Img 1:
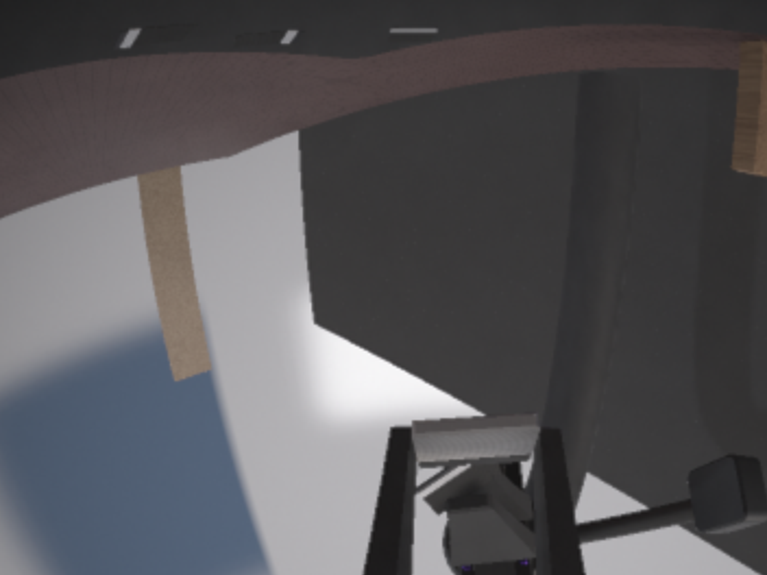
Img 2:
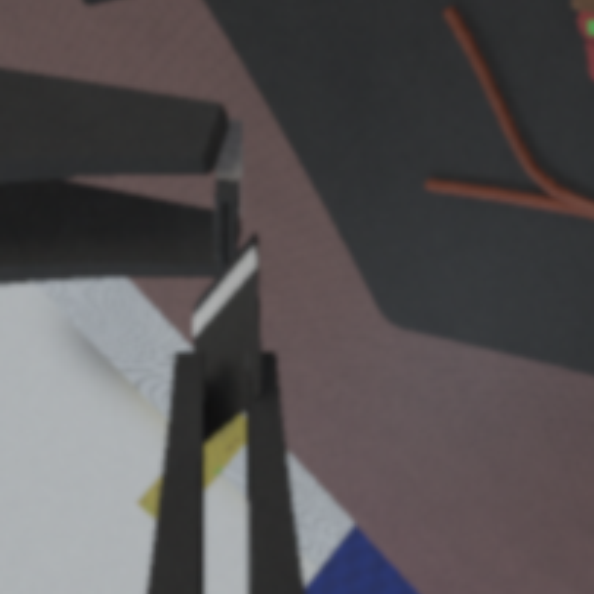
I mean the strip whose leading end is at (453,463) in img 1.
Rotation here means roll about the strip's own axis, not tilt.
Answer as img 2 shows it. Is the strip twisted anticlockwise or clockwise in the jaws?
Clockwise
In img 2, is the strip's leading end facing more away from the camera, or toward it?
Away
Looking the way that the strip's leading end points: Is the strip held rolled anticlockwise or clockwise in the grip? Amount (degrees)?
Clockwise, 29 degrees
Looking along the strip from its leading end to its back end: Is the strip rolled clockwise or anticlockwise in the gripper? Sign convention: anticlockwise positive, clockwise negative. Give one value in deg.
29
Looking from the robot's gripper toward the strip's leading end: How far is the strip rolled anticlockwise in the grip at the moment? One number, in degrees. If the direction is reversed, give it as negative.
-29
